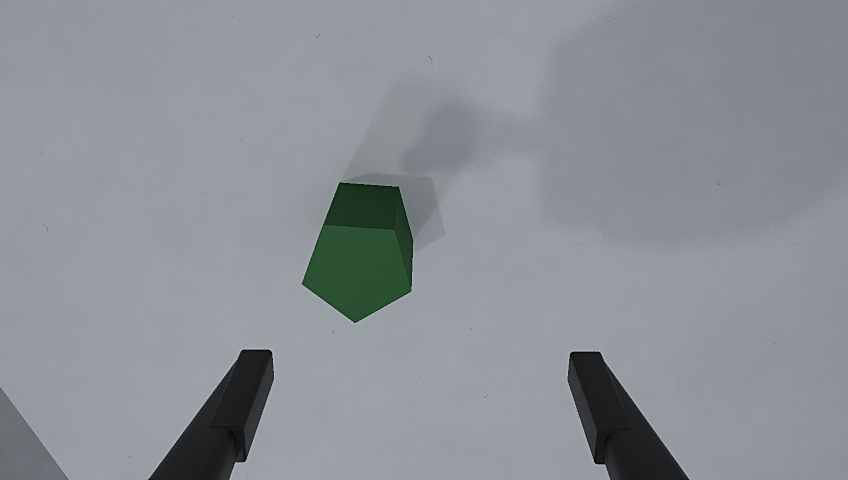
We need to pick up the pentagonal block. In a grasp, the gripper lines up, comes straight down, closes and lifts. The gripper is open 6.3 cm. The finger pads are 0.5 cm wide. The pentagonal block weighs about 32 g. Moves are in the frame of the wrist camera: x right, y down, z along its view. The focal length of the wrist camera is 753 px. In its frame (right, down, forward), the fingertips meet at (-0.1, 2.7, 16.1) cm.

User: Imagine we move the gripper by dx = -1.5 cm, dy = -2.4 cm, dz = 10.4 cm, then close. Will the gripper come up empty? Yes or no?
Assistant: No

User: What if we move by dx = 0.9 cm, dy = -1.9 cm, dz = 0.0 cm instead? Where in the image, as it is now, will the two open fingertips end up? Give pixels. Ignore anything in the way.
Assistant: (316, 275) and (610, 277)

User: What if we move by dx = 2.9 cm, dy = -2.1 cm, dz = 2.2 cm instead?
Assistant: (411, 262) and (670, 264)

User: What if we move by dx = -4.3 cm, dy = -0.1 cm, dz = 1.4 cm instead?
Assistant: (100, 349) and (370, 350)

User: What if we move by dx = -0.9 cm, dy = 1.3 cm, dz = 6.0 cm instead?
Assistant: (282, 374) and (497, 376)

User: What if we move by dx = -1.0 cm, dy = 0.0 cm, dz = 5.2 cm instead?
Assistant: (276, 334) and (499, 335)

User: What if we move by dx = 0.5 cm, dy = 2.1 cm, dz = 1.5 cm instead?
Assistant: (306, 444) and (575, 446)

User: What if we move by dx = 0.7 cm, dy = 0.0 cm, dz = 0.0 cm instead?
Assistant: (307, 364) and (602, 366)
